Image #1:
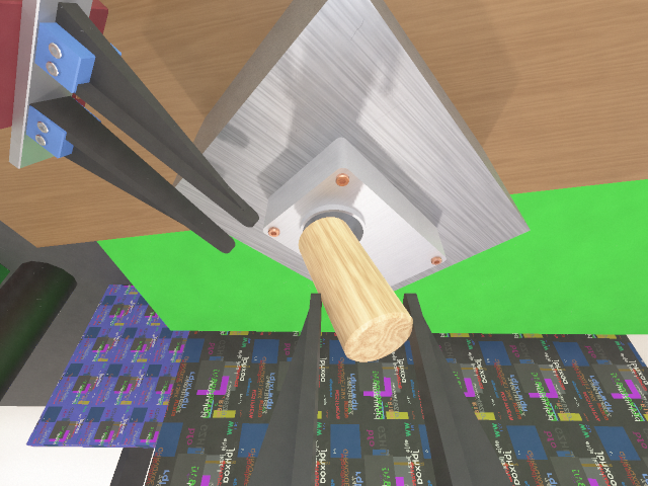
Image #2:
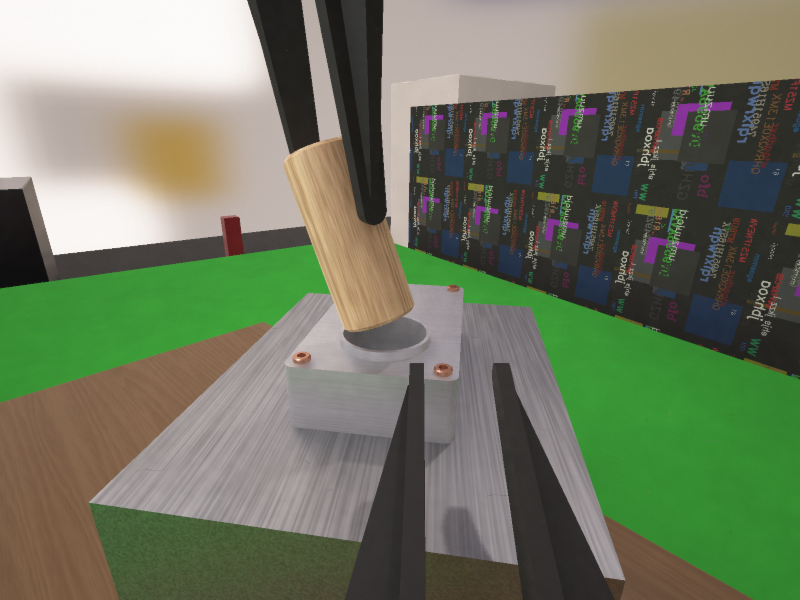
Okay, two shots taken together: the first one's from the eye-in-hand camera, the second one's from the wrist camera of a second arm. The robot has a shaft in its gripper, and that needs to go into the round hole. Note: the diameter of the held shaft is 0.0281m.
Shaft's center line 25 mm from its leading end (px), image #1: x=341, y=270
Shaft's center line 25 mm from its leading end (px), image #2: x=357, y=255

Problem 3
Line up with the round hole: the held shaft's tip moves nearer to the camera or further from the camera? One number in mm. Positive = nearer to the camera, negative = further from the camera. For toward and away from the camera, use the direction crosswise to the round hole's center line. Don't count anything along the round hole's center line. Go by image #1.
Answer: -5.8

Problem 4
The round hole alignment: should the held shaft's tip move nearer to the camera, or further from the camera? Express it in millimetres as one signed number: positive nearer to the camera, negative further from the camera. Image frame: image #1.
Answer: -5.8
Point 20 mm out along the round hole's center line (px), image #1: x=333, y=262
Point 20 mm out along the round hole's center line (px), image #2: x=384, y=283
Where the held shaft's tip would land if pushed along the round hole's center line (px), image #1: x=323, y=226
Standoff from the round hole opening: 8.7 mm
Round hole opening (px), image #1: x=332, y=233
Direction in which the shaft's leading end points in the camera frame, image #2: [0.32, 0.93, 0.18]
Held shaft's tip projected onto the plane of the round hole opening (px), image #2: x=380, y=339
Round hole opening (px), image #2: x=385, y=331
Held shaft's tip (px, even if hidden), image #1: x=323, y=238
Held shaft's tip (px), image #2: x=380, y=318

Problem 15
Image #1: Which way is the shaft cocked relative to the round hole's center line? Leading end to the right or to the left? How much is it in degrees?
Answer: 19° left

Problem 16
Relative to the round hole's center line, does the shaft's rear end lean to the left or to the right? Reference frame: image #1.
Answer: Right

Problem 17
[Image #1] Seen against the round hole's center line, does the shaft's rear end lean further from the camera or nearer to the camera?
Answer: Nearer
